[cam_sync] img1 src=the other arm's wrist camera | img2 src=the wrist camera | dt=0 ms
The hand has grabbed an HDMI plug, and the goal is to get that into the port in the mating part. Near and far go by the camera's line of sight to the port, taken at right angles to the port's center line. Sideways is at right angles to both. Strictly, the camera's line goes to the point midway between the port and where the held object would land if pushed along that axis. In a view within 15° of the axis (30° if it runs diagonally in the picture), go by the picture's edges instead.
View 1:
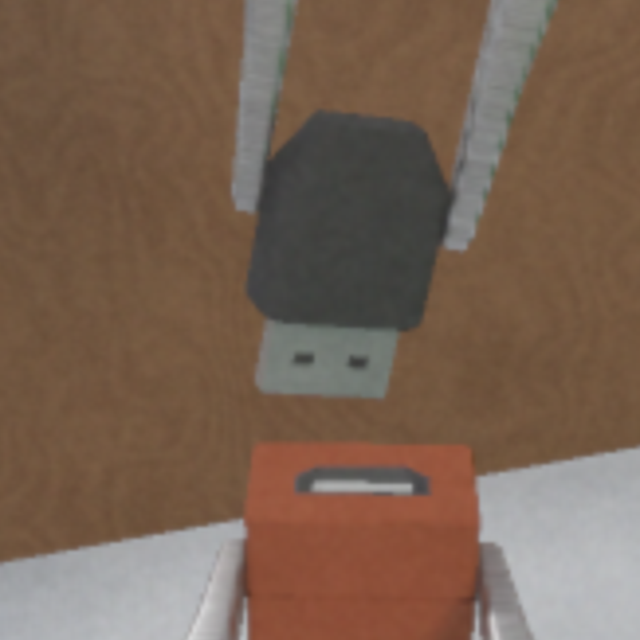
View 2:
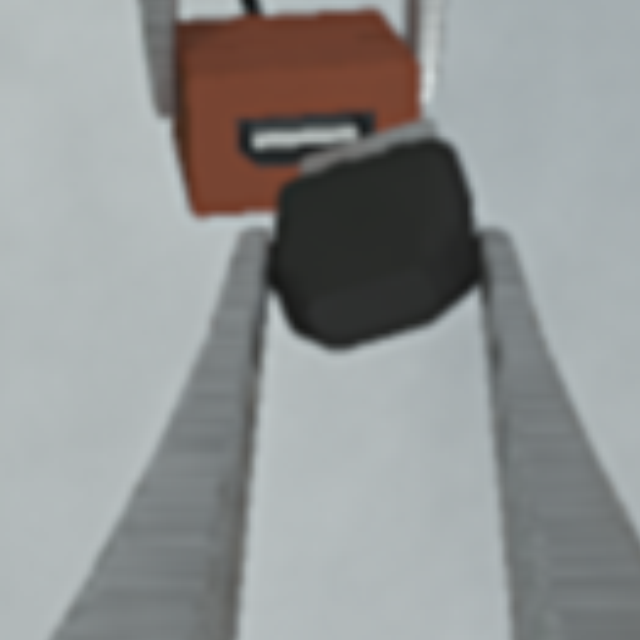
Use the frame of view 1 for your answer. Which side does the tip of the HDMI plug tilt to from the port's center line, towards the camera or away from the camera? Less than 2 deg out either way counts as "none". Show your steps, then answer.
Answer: If it were straight, the HDMI plug would be seen about 60° from end-on
It's seen about 68° from end-on
Its back end leans 68 - 60 = 8° away from the camera, so its tip points towards the camera
=> towards

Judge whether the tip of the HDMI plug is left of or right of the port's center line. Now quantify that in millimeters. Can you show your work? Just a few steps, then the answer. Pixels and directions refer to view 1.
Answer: Tip at (317, 388), port at (362, 480)
Gap along the axis ≈ 13.3 mm
Pushed straight in, it lands at (317, 491)
Its miss has a component of 45.5 px left
Scale that way ≈ 8.91 px/mm
Offset = 45.5 / 8.91 = 5.1 mm
=> left, 5.1 mm

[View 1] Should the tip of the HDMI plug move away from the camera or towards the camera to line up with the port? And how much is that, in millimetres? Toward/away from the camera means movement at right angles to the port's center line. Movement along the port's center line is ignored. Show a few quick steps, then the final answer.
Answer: View 1: tip at (317, 388), port at (362, 480)
View 2: tip at (374, 154), port at (306, 139)
Let g be the gap along the axis, d the offset away from view 1's camera, and s the offset to the right in view 1
s ≈ -5.1 mm
In view 1 it looks 9.8 mm out along the axis: 0.83 g + 0.55 d + 0.01 s = 9.8
In view 2 it looks 4.3 mm out along the axis: 0.34 g + 0.87 d - 0.35 s = 4.3
Solving: g = 13.4 mm, d = -2.4 mm
=> away, 2.4 mm

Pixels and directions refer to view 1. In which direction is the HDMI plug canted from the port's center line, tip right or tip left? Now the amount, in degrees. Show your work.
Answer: Tip at (317, 388)
20 mm back along its center line: (352, 213)
If it were straight, that would be at (316, 219)
The difference has a component of 35.5 px right
At about 9.77 px/mm, that's 35.5 / 9.77 = 3.6 mm
Its back end leans asin(3.6 / 20) = 10° that way, so its tip points left
=> left, 10 deg

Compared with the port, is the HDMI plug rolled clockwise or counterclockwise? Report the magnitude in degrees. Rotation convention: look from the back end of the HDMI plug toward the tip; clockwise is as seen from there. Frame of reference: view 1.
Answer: counterclockwise, 19 deg

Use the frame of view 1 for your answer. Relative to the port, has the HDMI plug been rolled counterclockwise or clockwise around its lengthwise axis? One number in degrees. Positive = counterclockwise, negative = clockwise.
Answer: 19

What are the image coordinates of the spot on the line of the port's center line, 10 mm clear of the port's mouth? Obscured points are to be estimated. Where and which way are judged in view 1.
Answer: (363, 404)

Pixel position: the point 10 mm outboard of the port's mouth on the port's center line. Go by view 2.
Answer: (320, 169)

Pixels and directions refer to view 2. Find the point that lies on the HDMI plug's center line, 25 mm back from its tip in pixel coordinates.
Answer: (374, 283)

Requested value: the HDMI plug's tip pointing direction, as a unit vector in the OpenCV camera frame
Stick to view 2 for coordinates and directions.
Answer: [0.01, -0.36, 0.93]

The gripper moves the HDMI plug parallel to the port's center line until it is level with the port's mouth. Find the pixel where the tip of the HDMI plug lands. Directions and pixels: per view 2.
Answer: (352, 115)
